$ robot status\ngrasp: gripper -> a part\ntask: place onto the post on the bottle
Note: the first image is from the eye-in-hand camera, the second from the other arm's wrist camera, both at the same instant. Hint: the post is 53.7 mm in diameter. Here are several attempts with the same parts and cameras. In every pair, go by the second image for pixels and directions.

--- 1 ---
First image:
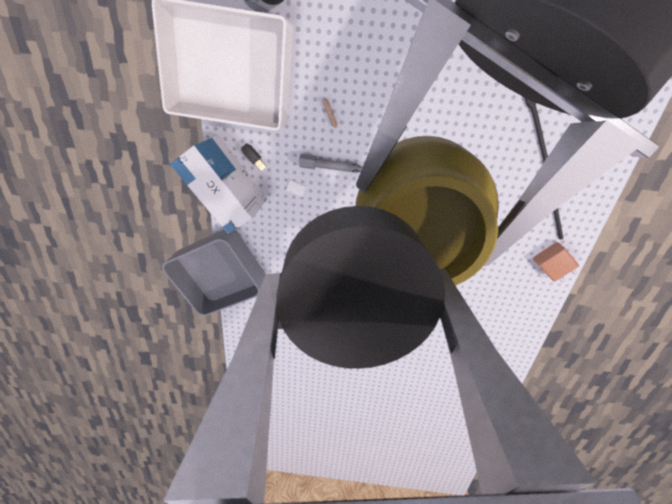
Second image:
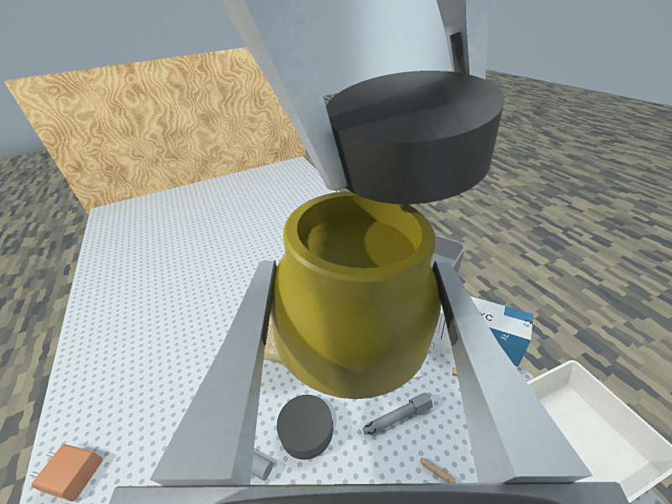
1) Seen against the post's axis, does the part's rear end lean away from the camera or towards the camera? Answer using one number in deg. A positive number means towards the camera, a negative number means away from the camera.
7
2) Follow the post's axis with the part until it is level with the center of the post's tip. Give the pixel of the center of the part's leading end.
(402, 191)

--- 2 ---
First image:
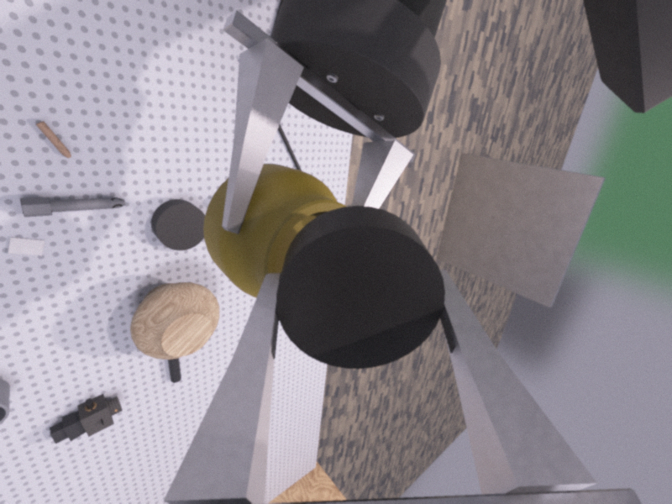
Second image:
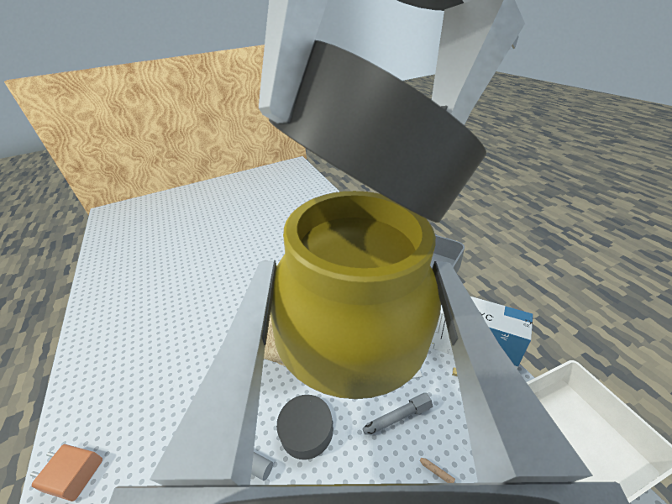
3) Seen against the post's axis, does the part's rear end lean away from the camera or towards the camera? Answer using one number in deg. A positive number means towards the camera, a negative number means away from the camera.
-23
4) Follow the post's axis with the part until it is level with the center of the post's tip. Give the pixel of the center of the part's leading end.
(352, 229)

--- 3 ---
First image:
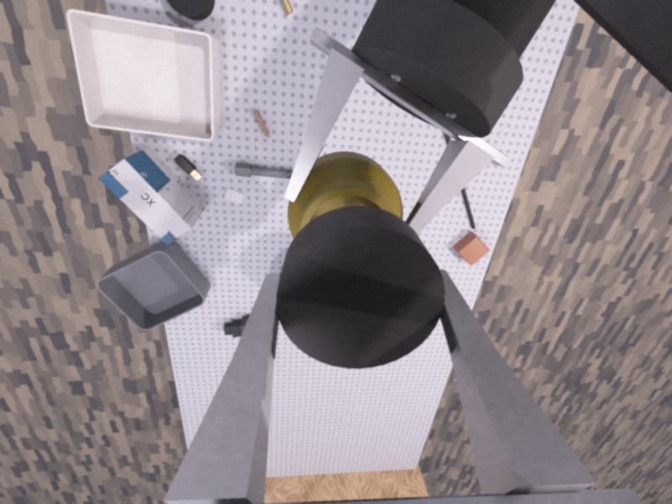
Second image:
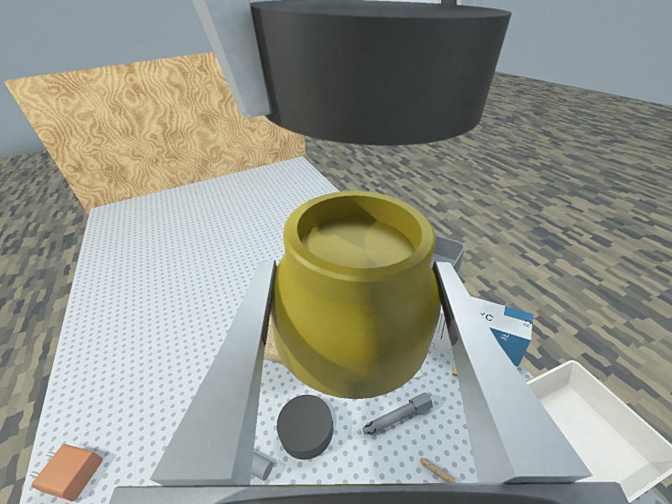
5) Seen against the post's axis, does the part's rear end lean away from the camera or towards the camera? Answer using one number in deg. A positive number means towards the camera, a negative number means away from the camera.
0
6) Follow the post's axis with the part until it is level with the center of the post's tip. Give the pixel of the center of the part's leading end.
(359, 226)

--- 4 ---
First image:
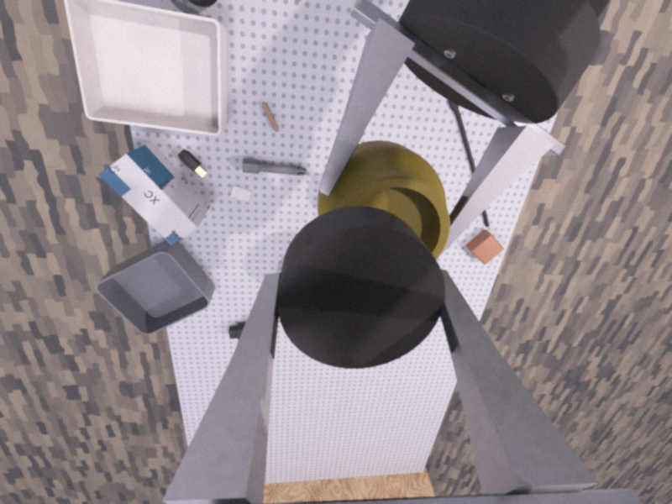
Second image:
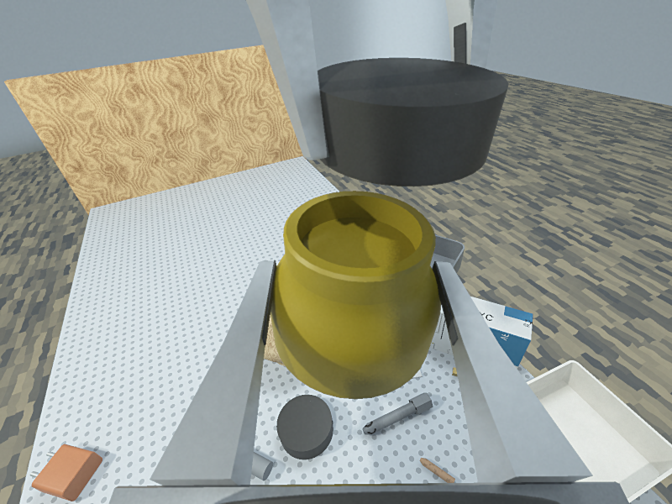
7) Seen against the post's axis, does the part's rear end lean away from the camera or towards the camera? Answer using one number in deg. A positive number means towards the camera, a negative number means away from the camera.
1
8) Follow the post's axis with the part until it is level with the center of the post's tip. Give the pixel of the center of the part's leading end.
(389, 201)

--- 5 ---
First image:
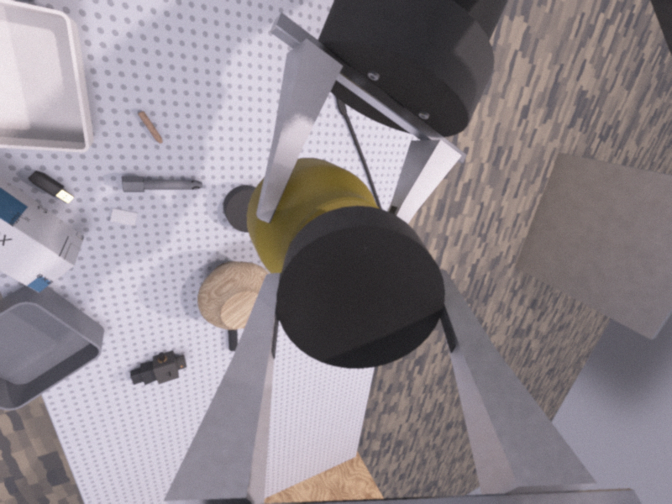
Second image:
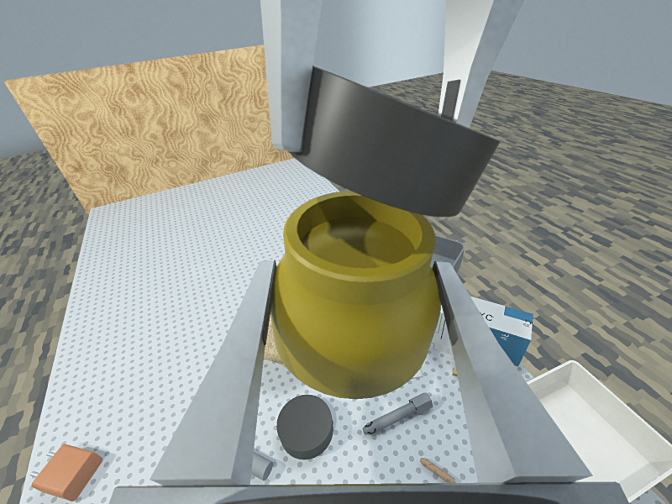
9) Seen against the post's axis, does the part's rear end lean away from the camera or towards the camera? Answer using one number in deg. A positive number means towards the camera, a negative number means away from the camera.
-13
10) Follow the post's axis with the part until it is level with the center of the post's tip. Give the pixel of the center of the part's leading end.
(368, 224)
